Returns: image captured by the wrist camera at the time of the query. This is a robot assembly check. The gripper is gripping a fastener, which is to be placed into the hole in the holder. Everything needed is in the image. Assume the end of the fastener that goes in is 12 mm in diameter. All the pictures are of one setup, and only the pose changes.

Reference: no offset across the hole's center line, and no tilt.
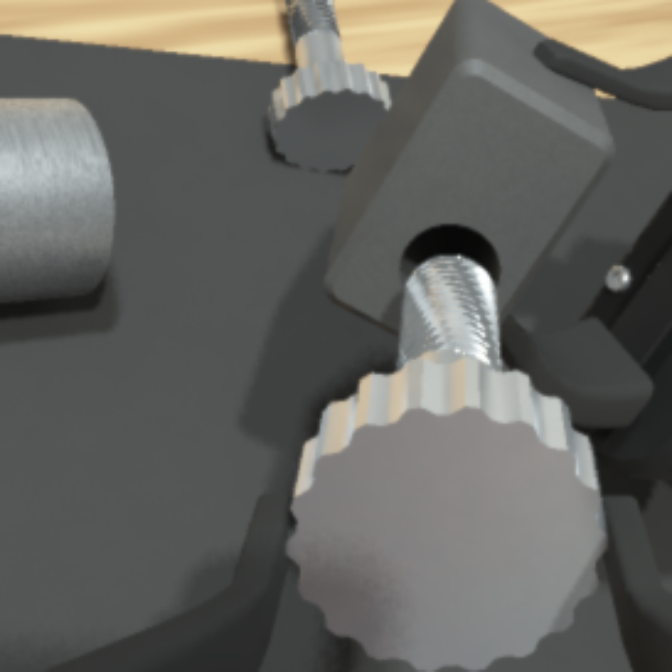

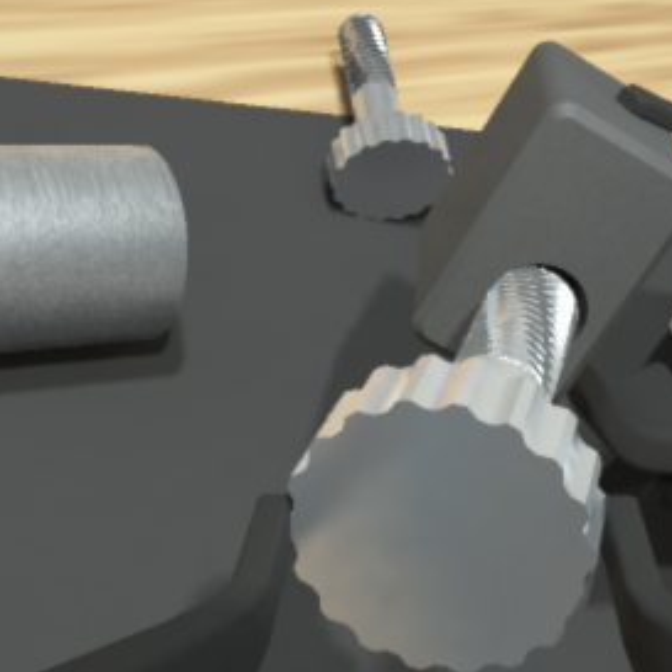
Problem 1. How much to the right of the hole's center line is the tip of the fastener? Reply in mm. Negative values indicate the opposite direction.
-0.7
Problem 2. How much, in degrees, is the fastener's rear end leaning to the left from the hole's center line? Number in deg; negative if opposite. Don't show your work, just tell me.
11.9
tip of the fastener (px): [532, 308]
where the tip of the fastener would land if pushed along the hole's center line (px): [529, 281]
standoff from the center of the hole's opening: 9.2 mm

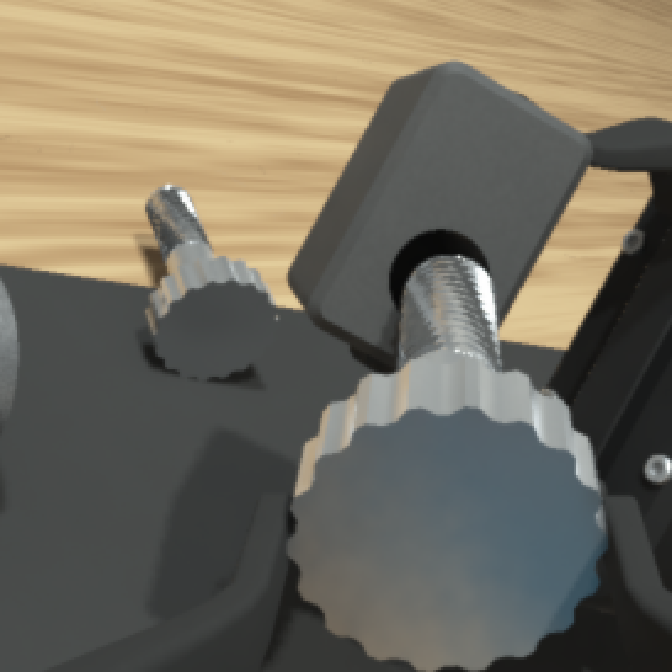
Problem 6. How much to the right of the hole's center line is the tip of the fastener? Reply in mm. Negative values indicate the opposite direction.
0.6
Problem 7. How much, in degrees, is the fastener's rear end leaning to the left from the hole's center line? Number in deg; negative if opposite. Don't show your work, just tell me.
10.6
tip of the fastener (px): [449, 296]
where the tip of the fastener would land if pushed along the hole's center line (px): [445, 293]
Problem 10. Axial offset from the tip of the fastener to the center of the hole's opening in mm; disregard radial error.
Can't tell exactly when looking along the axis: probably 0 to 15 mm. A look from the side would settle it.

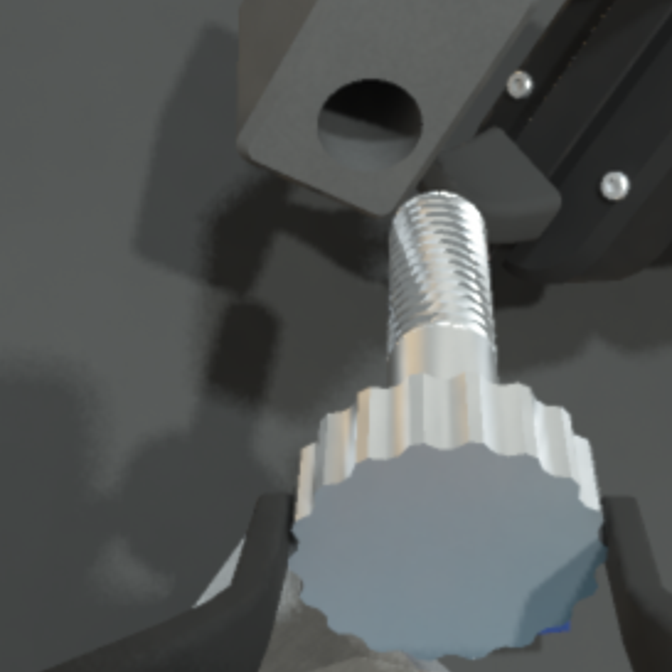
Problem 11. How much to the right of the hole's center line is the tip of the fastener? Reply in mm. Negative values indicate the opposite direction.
6.1
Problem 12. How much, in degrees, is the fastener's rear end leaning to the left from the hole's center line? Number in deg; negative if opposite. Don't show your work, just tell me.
5.2
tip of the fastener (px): [437, 230]
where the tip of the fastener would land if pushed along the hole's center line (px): [426, 174]
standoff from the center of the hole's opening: 13.0 mm

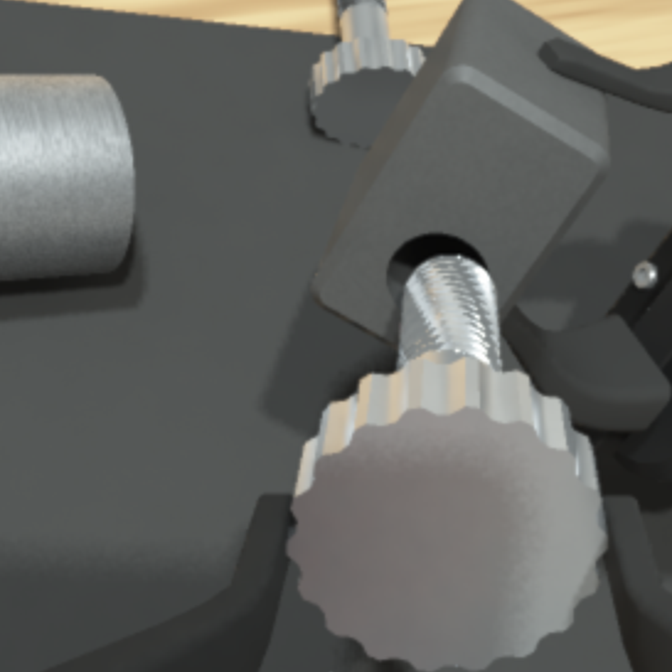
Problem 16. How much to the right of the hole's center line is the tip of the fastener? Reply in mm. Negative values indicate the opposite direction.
1.9
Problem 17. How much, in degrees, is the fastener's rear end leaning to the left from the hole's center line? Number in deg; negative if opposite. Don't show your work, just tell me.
-4.2
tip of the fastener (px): [449, 296]
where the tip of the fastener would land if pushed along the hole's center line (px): [451, 285]
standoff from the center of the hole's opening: 3.0 mm

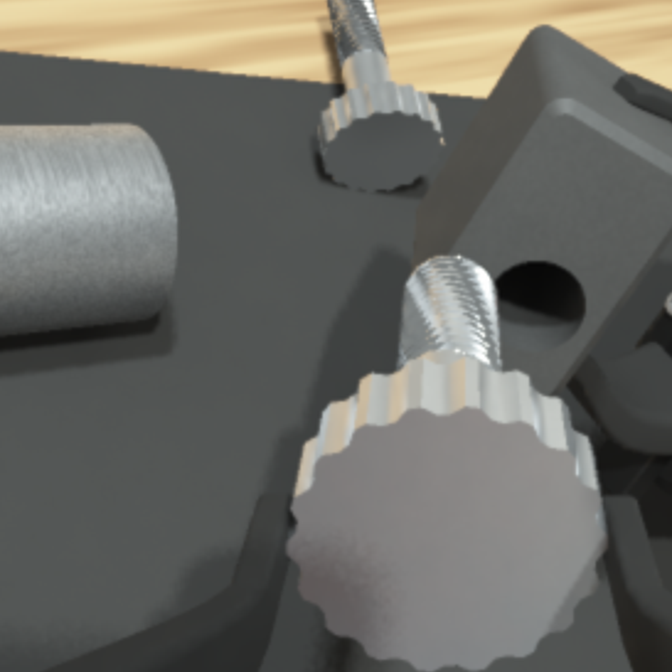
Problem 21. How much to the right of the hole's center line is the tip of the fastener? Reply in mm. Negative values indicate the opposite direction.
-11.0
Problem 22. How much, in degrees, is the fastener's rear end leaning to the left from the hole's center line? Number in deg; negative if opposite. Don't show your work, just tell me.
0.0
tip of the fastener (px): [449, 296]
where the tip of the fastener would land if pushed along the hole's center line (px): [449, 275]
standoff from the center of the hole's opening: 6.4 mm

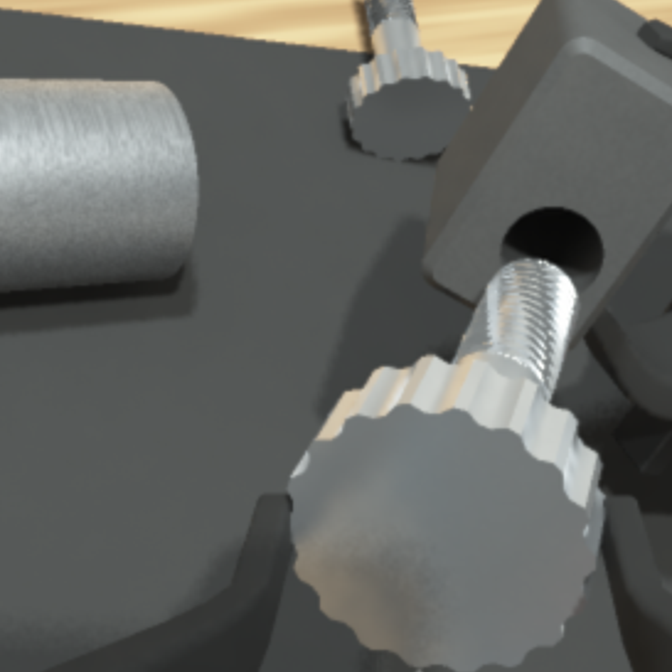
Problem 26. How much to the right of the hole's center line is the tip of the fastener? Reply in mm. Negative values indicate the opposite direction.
-2.7
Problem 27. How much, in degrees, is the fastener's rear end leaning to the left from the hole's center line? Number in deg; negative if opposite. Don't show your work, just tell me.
10.4
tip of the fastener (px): [533, 300]
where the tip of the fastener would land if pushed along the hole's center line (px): [532, 279]
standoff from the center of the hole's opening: 6.4 mm

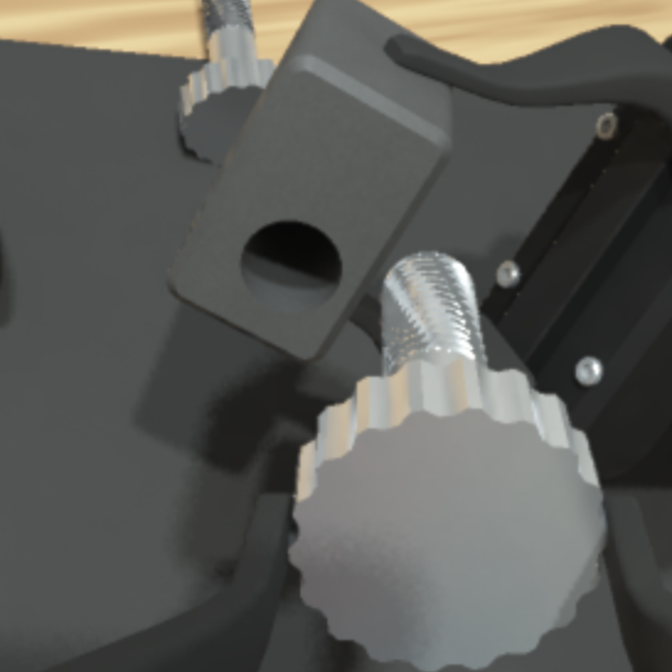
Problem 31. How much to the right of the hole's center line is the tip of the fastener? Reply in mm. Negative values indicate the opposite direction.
17.8
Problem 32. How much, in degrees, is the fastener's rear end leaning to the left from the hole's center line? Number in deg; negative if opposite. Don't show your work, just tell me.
-3.3
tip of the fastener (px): [427, 292]
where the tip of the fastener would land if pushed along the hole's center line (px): [428, 267]
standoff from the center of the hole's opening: 7.9 mm
